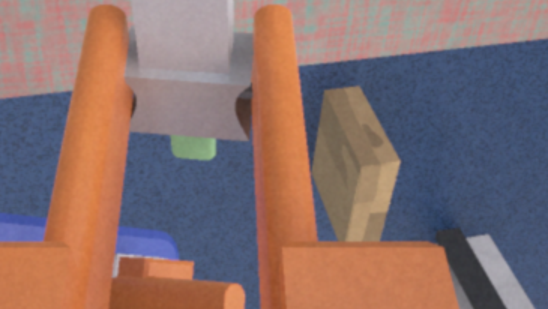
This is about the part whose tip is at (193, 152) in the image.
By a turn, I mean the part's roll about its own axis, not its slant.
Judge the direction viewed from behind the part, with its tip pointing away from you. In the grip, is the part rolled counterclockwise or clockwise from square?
Clockwise
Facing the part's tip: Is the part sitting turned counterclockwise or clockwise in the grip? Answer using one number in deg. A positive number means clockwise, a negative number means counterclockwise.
-7
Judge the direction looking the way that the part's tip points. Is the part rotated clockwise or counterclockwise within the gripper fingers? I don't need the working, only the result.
Clockwise
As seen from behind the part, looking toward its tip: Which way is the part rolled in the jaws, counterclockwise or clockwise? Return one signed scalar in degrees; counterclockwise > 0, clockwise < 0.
-7
